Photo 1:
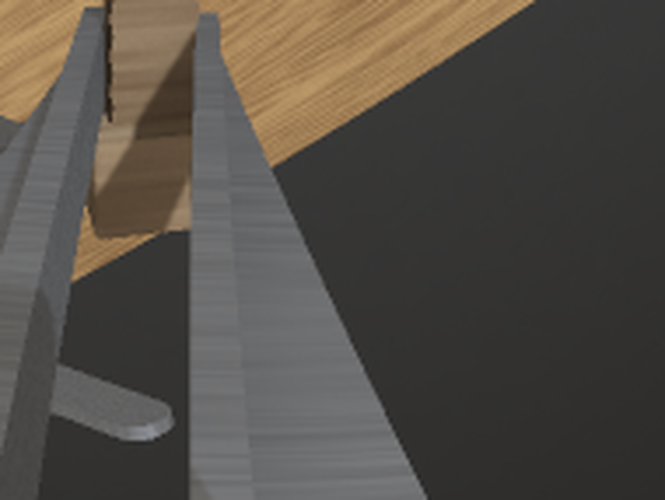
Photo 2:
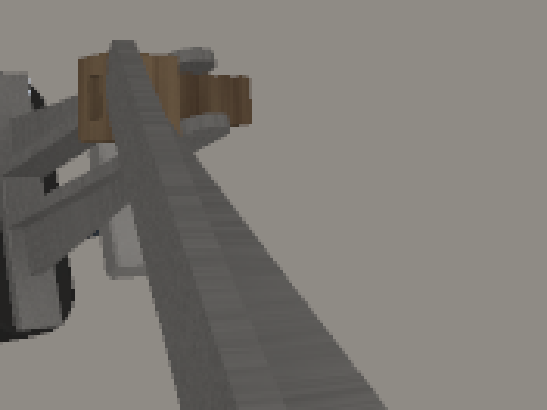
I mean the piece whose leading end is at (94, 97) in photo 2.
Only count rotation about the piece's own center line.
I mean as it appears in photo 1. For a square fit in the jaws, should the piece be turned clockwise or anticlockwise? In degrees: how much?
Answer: Clockwise, 15°

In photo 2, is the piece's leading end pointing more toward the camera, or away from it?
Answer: Toward
